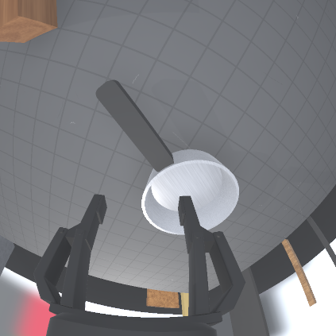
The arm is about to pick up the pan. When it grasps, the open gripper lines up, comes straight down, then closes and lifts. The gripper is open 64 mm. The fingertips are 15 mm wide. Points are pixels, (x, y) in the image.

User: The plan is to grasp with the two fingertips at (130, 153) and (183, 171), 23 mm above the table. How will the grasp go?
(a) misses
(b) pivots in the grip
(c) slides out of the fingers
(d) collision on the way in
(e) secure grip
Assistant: b
